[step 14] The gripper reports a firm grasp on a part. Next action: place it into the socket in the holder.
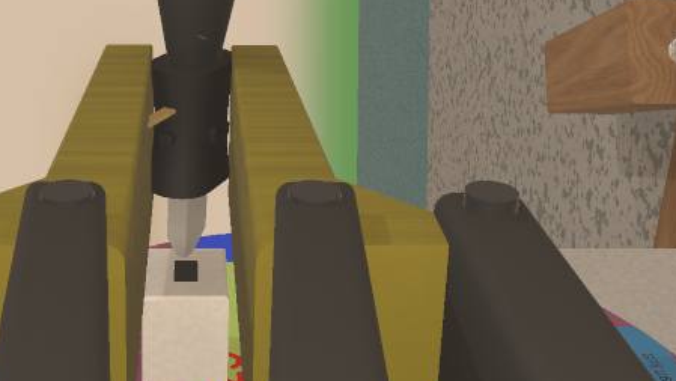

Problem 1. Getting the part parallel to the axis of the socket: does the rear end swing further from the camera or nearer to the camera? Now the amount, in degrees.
0°
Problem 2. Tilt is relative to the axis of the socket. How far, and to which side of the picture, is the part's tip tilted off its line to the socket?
2° to the left
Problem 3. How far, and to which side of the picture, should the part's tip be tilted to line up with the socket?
2° to the right
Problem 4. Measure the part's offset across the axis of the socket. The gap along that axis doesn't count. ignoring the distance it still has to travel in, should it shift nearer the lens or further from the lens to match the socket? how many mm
nearer the lens, 3.6 mm
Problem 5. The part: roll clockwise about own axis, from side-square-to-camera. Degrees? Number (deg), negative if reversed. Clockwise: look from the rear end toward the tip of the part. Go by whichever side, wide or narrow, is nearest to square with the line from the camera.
28
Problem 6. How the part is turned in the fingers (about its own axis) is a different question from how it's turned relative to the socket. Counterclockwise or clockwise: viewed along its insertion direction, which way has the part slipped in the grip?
It has slipped clockwise in the grip.
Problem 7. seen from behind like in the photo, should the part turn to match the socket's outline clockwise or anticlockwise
anticlockwise
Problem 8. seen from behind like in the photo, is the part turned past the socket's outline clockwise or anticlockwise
clockwise
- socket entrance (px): x=185, y=271
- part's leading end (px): x=185, y=253
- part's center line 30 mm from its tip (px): x=194, y=51
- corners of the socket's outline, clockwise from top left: x=174, y=260, x=197, y=260, x=197, y=281, x=173, y=281
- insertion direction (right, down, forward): [-0.02, 0.96, 0.27]
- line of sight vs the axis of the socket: 62°
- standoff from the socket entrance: 0.7 mm
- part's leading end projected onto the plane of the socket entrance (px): x=185, y=258
